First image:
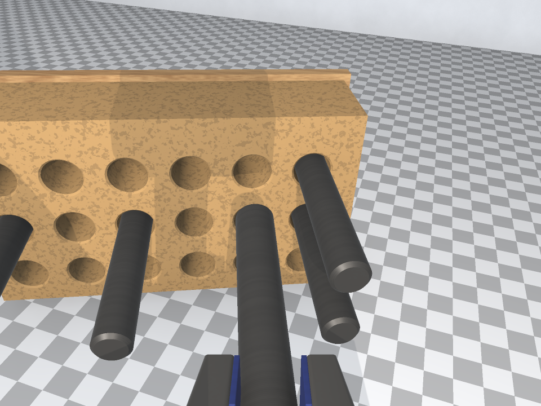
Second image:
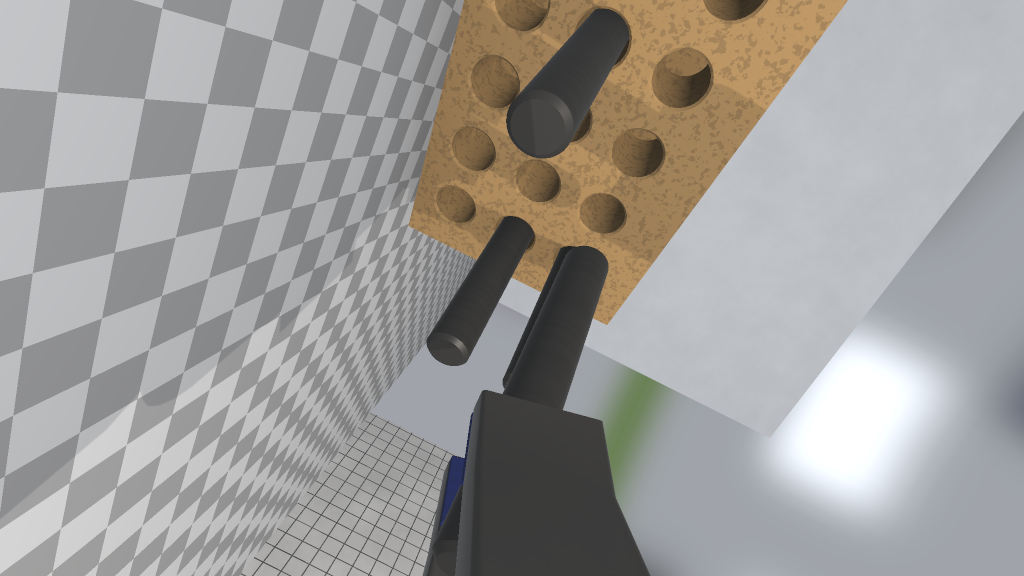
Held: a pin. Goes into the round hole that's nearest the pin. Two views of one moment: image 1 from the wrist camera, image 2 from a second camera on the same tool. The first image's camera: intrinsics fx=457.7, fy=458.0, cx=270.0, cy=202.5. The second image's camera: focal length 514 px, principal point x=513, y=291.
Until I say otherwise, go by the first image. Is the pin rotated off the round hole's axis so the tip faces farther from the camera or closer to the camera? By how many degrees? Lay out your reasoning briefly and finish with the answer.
If it were straight, the pin would be seen about 37° from end-on
It's seen about 39° from end-on
Its back end leans 39 - 37 = 2° farther from the camera, so its tip points closer to the camera
So: Closer, 2 deg

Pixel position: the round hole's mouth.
x=252, y=172

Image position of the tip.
x=254, y=216

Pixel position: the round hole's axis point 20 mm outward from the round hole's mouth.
x=257, y=201

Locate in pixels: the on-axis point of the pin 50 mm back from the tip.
x=263, y=335

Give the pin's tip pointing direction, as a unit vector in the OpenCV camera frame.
[-0.07, -0.60, 0.80]

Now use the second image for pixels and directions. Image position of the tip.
x=587, y=262

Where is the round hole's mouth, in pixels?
x=601, y=215

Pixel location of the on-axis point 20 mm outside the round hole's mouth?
x=589, y=247

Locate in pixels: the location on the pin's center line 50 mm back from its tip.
x=539, y=383

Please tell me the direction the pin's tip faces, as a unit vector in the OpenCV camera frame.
[0.32, -0.58, 0.75]

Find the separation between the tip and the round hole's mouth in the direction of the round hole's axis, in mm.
30.0 mm

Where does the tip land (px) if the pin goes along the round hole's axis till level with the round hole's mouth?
x=605, y=211

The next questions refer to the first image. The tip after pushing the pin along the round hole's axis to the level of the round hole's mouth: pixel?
x=248, y=171

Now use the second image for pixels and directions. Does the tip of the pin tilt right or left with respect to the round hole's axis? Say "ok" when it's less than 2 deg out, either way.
ok

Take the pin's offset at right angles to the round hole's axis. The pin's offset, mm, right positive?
0.8 mm

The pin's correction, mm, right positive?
-0.8 mm

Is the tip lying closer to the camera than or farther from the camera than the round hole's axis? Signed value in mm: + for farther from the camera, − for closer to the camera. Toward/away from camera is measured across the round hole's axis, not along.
-1.8
